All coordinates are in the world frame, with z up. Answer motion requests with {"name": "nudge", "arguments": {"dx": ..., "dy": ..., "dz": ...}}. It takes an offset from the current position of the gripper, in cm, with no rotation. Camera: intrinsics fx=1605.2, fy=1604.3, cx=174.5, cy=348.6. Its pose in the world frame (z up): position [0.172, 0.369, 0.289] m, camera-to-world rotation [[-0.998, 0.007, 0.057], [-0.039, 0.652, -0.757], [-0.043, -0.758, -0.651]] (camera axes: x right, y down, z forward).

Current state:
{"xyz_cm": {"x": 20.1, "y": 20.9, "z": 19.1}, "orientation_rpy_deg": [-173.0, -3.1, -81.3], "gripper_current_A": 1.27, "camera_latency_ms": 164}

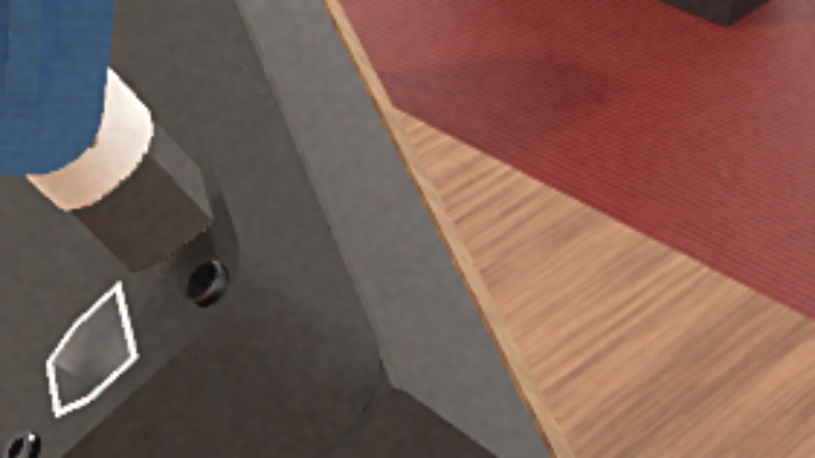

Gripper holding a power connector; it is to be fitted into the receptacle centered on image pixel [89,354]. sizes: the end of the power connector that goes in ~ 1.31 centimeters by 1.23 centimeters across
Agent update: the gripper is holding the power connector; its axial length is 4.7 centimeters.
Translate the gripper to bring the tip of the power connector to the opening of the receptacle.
{"name": "nudge", "arguments": {"dx": 1.1, "dy": 0.4, "dz": -1.7}}
